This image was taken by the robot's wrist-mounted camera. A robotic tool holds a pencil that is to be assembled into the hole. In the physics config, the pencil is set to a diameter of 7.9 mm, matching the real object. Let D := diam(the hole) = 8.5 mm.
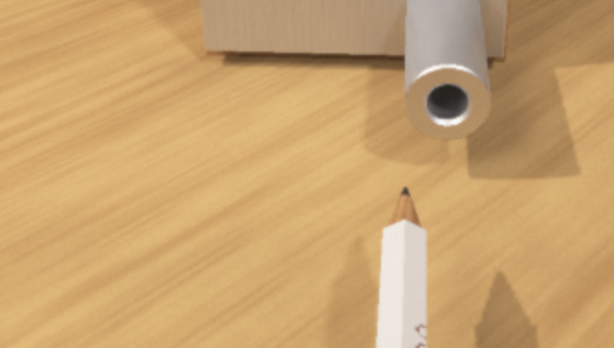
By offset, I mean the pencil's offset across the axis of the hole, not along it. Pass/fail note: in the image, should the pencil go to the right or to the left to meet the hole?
To the right
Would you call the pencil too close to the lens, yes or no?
Yes
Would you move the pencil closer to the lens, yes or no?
No
